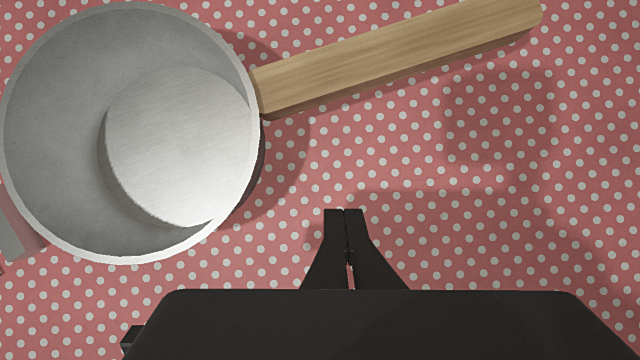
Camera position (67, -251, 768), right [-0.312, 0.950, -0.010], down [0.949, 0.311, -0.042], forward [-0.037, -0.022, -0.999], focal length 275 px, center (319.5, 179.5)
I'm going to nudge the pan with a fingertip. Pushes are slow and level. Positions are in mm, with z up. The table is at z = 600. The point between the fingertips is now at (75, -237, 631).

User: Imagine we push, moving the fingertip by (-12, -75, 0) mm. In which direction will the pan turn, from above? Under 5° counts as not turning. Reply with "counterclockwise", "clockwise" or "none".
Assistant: none

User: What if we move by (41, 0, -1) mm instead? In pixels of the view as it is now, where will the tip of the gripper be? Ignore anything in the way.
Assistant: (316, 294)

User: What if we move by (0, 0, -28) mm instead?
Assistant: (339, 210)

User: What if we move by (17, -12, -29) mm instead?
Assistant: (312, 231)
